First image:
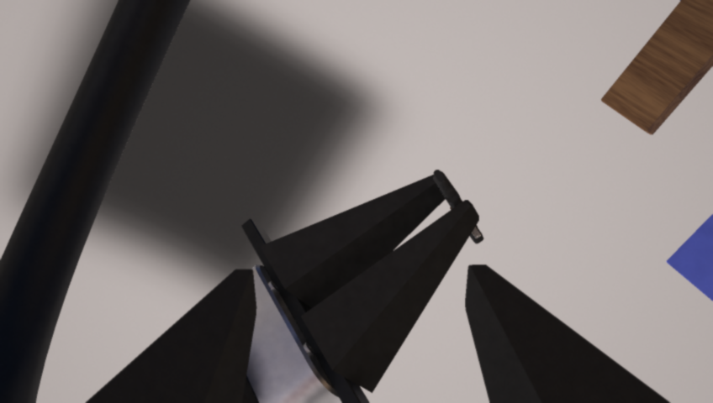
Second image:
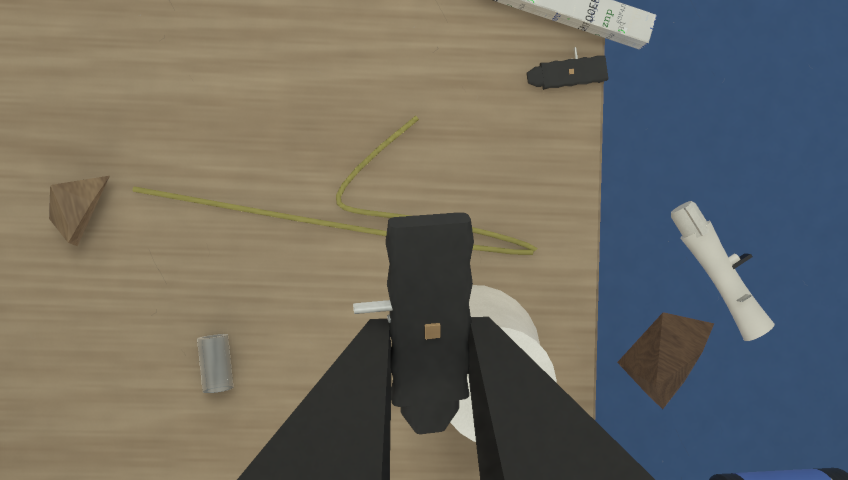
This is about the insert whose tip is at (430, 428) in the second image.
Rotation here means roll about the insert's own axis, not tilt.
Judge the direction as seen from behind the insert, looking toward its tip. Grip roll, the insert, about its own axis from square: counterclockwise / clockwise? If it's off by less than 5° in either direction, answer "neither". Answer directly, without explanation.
Counterclockwise
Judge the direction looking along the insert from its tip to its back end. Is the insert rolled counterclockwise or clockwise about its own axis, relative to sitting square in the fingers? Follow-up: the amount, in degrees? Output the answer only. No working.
Clockwise, 8°
